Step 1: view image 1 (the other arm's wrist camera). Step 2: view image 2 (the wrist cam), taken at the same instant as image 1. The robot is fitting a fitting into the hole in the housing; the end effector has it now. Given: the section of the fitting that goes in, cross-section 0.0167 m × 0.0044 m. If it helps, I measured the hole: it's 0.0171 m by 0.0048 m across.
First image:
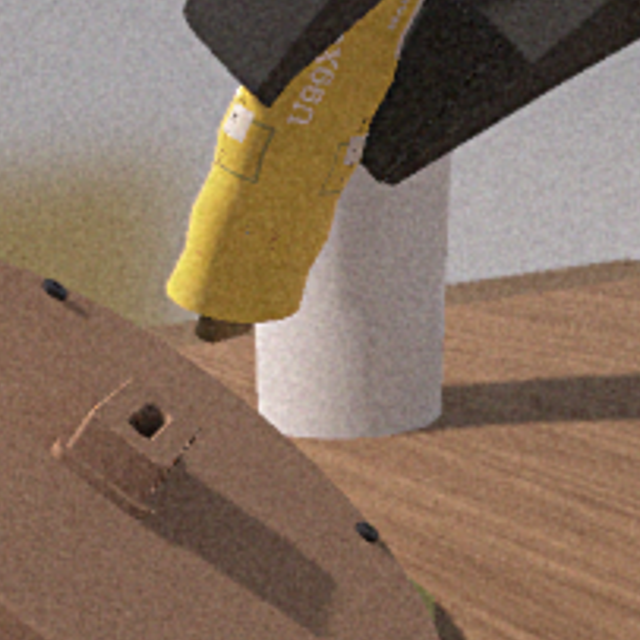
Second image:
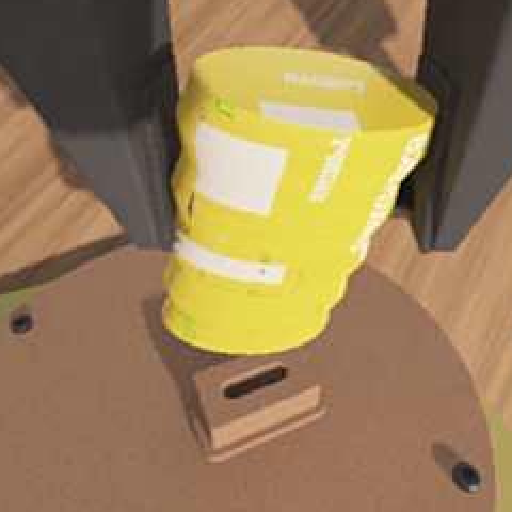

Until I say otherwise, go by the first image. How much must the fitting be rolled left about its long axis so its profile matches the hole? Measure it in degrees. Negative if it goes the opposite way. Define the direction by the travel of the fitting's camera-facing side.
-16
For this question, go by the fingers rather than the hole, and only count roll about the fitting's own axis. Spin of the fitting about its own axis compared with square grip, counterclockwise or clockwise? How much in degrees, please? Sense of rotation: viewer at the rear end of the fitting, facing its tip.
counterclockwise, 9 degrees
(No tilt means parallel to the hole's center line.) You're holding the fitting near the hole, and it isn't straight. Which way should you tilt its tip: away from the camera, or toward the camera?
toward
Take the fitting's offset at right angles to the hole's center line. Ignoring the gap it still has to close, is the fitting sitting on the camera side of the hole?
No
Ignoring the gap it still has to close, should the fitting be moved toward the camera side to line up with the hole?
Yes
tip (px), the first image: [222, 332]
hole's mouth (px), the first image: [150, 419]
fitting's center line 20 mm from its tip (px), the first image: [263, 221]
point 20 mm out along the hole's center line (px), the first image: [214, 330]
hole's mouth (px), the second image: [255, 379]
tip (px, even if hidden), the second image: [242, 327]
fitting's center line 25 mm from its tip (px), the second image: [263, 264]
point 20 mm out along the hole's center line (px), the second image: [255, 327]
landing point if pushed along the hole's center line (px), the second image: [244, 379]
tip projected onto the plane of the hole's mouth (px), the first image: [159, 420]
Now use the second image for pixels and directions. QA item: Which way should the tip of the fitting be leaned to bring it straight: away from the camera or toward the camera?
The tip should be leaned 12° toward the camera.
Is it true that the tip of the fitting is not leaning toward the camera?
Yes
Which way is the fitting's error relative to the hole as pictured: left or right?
Left
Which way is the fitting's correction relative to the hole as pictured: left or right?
Right
